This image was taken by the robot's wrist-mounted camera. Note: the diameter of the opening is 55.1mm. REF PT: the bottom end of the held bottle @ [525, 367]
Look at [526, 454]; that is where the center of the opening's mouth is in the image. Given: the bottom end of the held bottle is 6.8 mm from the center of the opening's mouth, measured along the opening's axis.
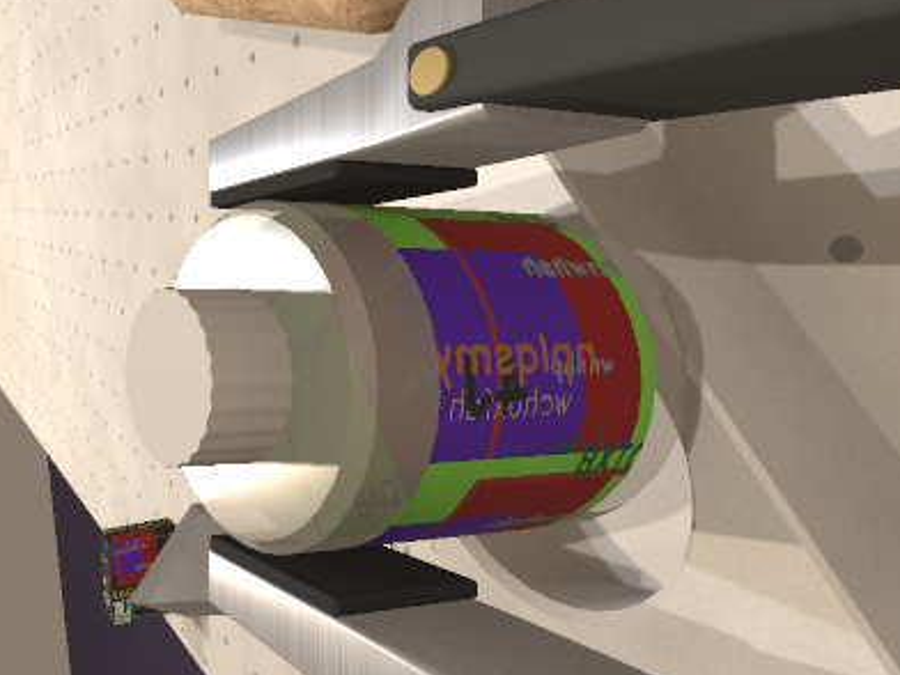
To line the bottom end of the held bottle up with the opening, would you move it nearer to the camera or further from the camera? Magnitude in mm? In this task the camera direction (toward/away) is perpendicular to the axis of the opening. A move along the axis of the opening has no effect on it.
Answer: Further, 13.9 mm
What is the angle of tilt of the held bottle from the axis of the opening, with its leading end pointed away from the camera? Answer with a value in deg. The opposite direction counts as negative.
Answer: 9
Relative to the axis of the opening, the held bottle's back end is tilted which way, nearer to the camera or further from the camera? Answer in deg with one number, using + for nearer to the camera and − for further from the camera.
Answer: 9
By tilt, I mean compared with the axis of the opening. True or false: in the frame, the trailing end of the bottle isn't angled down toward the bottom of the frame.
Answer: True
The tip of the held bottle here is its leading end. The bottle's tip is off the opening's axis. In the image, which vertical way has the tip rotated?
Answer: Down
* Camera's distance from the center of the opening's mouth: 17.1 cm
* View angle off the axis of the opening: 50 degrees
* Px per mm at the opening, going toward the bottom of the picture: 5.8
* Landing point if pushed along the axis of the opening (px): [560, 361]
